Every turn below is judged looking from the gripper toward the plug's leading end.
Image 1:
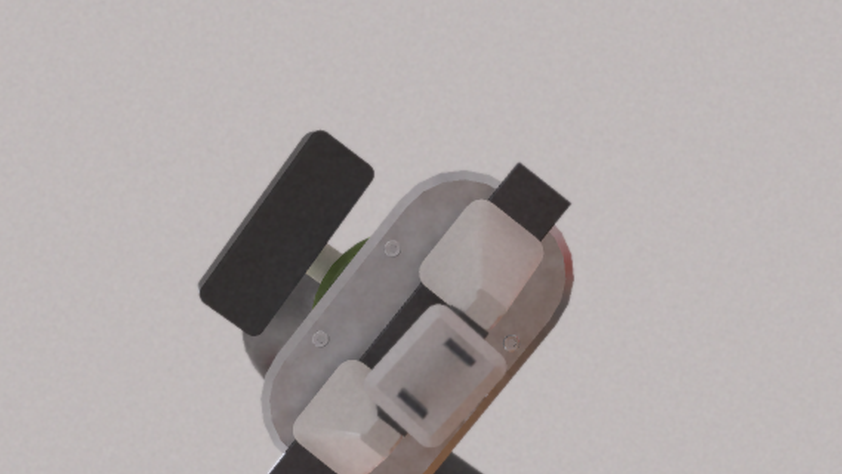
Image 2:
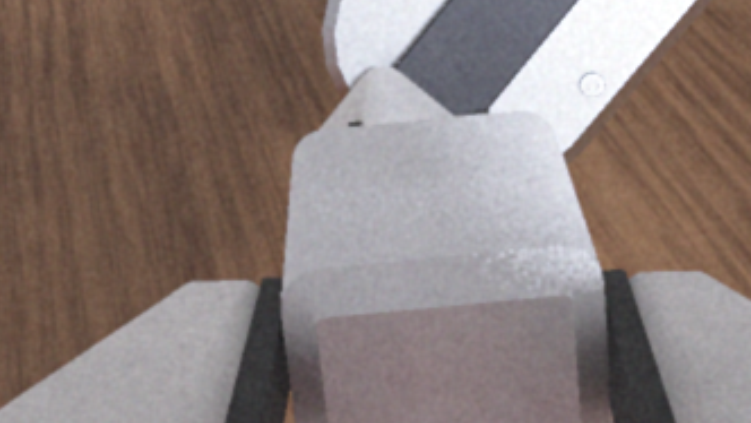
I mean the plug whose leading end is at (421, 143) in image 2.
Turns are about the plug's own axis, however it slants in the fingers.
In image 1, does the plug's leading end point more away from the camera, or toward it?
Toward
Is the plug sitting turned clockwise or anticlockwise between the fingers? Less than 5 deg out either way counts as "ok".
ok
